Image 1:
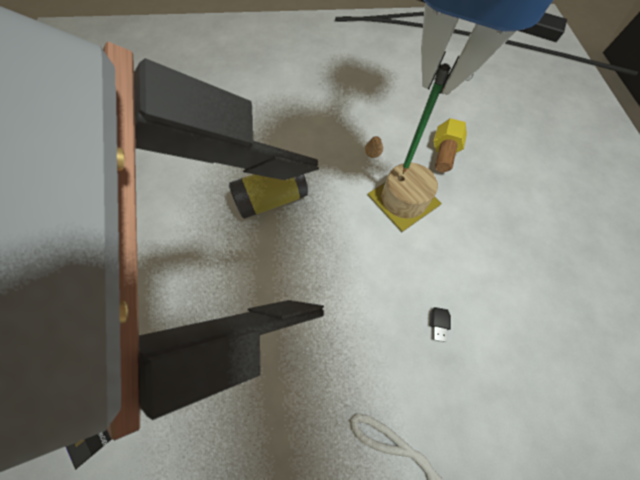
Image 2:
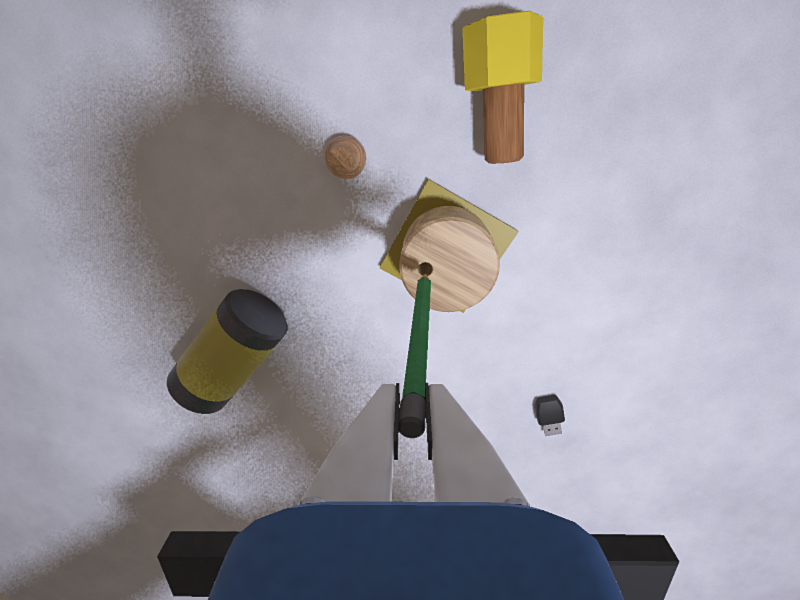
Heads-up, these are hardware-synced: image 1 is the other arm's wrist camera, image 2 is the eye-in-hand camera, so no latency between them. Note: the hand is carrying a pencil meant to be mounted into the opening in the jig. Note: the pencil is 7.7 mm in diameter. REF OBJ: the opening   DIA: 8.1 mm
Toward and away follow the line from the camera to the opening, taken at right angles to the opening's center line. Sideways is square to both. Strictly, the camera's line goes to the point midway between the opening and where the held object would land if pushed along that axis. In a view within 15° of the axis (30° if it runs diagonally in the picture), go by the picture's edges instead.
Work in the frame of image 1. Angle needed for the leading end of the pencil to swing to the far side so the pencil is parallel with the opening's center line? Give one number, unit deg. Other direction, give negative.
-1
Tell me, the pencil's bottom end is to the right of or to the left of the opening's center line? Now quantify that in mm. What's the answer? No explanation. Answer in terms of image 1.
0.0 mm
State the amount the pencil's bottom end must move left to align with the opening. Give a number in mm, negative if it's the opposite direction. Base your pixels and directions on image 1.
0.0
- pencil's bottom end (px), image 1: x=402, y=174
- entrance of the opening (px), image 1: x=401, y=178
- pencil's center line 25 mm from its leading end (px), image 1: x=409, y=158
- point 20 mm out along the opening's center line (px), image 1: x=406, y=166
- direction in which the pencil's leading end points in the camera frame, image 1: [0.03, 0.40, 0.92]
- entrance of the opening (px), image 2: x=425, y=269
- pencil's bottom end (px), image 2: x=425, y=274
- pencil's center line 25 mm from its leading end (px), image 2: x=423, y=292
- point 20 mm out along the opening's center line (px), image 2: x=424, y=282
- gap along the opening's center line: 7.4 mm
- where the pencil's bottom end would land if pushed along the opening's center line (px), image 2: x=425, y=269
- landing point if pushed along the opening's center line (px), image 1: x=401, y=178
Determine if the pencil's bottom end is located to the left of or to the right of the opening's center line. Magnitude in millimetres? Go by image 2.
0.0 mm
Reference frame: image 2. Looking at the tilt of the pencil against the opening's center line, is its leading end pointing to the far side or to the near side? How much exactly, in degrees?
1° to the near side
